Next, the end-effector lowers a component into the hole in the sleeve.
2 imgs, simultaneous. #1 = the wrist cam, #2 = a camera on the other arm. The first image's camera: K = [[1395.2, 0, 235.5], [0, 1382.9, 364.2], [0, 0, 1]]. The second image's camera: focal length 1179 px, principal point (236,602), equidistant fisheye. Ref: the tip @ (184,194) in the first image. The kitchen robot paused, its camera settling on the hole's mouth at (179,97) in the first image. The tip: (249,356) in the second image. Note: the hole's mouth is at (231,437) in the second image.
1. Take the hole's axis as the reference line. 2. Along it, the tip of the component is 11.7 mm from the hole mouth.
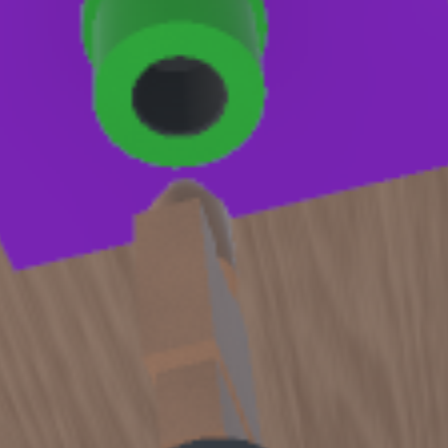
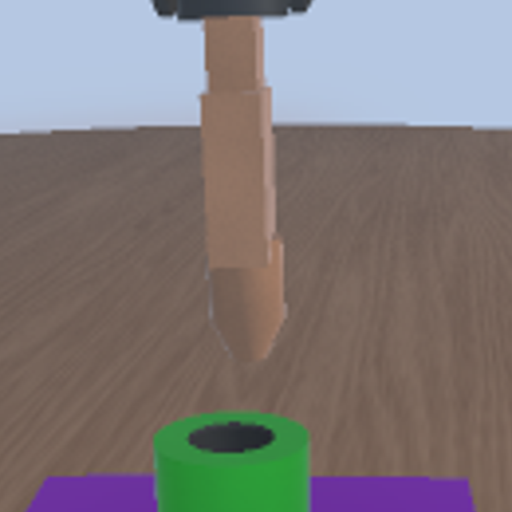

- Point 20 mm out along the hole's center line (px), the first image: (184,171)
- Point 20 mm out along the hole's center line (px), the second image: (227,328)
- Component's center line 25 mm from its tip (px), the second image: (243,221)
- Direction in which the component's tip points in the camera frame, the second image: [0.04, 0.89, 0.45]
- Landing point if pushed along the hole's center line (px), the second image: (250,417)
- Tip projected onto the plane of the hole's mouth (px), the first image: (181,152)

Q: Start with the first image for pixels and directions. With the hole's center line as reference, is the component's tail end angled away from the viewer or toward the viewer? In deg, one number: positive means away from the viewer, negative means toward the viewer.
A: 1.4

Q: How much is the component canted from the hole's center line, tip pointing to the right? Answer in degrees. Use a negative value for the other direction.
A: -1.2

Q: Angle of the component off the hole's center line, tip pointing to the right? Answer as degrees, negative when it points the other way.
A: -1.2

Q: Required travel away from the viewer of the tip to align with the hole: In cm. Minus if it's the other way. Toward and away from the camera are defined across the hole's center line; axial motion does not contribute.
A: -1.07

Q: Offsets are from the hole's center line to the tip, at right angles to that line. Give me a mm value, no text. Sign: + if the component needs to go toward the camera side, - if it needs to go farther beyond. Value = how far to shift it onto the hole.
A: 10.7

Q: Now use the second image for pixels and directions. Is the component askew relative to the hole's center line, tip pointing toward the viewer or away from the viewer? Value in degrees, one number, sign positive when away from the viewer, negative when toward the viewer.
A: -1.7

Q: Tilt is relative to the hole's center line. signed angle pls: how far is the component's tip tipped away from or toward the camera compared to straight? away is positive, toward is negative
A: -1.7°
